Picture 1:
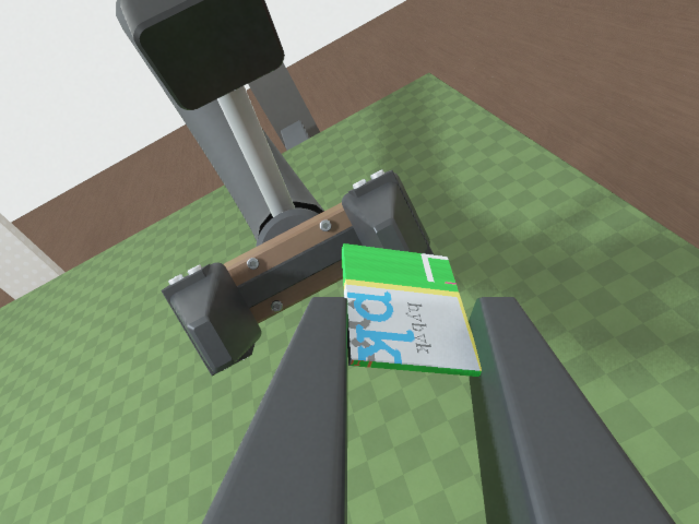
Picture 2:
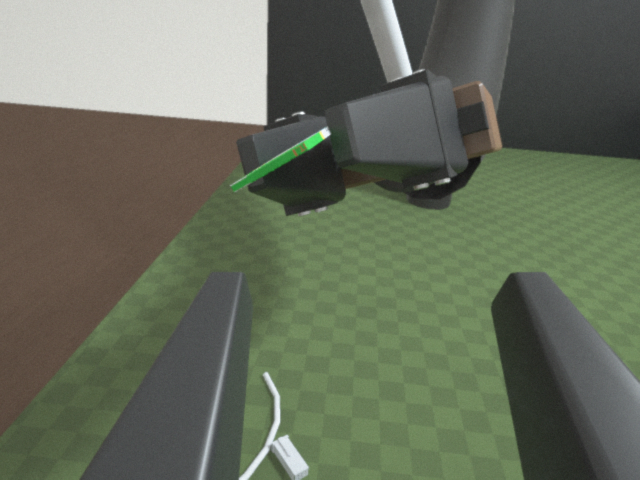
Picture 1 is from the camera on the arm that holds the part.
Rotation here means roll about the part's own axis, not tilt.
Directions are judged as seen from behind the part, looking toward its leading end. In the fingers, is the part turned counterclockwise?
no
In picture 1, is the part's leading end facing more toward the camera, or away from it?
away
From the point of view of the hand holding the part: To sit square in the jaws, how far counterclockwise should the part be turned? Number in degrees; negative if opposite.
12
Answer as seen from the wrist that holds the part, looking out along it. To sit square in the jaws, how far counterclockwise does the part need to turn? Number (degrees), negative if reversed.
12
